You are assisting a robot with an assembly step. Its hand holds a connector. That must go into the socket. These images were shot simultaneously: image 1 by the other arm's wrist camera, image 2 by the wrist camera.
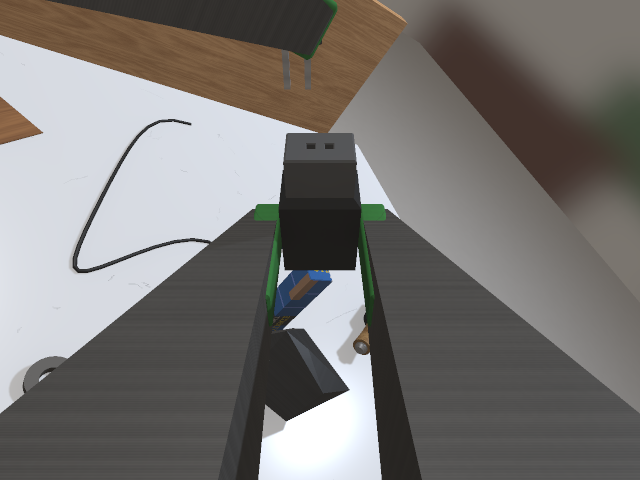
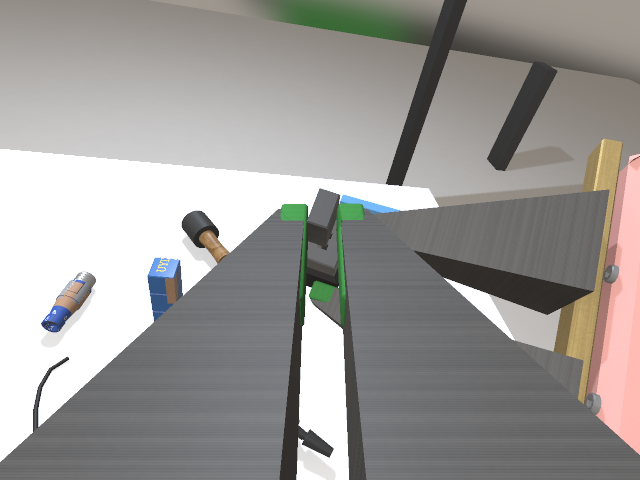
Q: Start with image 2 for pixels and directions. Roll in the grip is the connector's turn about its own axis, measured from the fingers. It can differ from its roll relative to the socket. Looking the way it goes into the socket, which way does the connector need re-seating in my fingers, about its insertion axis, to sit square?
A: Counterclockwise

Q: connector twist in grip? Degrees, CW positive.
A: +19.3°

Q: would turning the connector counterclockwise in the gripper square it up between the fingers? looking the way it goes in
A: yes

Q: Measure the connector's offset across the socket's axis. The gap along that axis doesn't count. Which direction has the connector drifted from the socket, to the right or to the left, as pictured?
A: It has drifted to the left.

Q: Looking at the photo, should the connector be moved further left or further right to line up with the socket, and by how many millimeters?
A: Further right, 1.3 mm

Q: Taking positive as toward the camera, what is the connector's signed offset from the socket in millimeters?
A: +3.5 mm
